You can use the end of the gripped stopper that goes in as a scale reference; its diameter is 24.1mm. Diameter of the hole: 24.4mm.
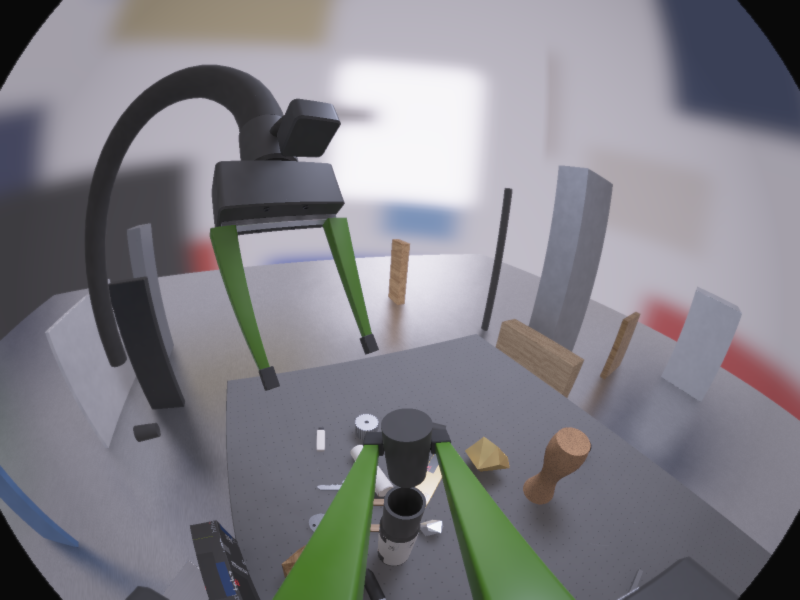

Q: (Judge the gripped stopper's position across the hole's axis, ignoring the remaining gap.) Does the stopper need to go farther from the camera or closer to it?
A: Farther from the camera, by 2 mm.
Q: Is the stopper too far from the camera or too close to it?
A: Too close to the camera, by 2 mm.
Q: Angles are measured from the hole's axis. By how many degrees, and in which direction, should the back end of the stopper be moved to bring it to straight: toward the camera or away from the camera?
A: 5°, toward the camera
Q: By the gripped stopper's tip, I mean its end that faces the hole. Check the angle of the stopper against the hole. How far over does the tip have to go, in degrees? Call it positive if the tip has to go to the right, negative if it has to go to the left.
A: -7°
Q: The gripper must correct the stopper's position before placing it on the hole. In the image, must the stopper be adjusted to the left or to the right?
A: To the right
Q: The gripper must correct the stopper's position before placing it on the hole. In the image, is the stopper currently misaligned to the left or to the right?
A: To the left
